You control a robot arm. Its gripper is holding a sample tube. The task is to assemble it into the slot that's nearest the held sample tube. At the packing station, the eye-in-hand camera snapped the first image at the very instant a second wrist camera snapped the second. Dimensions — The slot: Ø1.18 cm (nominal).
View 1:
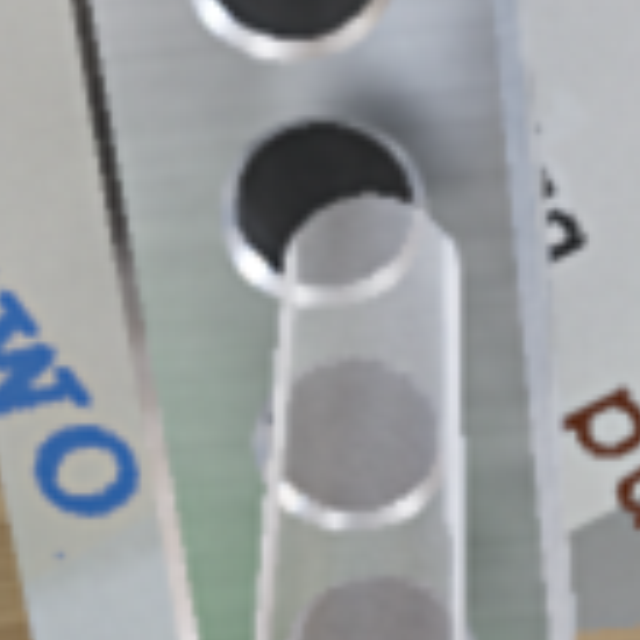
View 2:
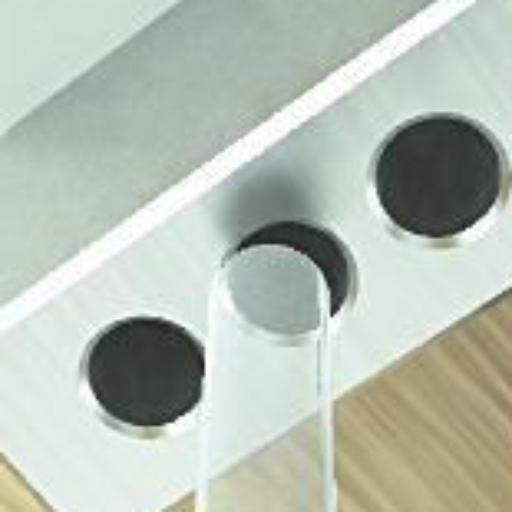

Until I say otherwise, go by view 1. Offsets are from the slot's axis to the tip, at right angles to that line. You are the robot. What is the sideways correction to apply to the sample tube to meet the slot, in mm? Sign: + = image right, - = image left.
-3 mm
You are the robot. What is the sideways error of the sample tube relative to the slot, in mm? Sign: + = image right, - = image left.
+3 mm
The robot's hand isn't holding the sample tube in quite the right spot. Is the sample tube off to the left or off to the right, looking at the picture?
It's off to the right.
